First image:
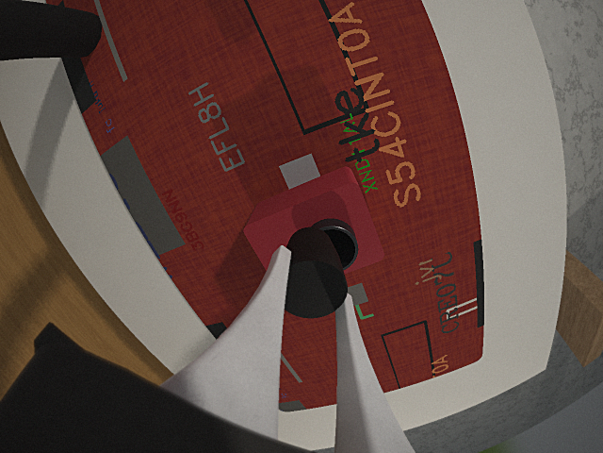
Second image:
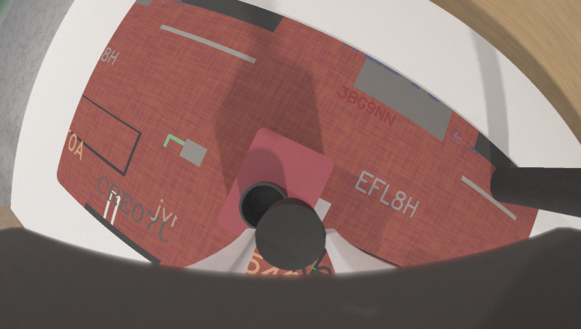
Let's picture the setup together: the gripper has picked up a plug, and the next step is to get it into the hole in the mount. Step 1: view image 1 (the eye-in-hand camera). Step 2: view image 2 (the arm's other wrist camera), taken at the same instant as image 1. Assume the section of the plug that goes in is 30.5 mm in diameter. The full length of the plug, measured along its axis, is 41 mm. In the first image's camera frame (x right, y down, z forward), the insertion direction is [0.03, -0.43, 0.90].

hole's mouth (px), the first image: x=331, y=251
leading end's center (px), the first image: x=309, y=246
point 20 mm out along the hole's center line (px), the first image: x=332, y=268
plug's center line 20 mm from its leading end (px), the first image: x=310, y=266
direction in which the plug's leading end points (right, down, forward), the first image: [0.00, -0.42, 0.91]
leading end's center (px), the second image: x=291, y=216
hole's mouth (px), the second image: x=263, y=207
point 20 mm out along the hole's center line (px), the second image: x=260, y=213
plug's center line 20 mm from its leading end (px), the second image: x=291, y=226
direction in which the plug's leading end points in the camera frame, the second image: [0.02, -0.03, 1.00]
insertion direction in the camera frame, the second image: [0.00, 0.00, 1.00]
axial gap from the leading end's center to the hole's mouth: 20.0 mm
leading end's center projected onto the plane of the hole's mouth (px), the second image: x=291, y=210
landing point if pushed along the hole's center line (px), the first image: x=310, y=231
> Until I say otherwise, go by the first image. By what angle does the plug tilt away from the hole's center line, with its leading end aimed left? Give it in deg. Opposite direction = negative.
2.0
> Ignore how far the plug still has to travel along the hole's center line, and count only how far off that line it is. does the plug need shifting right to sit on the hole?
yes
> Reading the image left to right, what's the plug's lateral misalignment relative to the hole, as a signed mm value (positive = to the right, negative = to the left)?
-12.7 mm
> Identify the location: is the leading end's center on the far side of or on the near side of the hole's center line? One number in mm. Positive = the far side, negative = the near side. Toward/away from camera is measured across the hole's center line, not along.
-15.0
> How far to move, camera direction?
15.0 mm away from the camera.
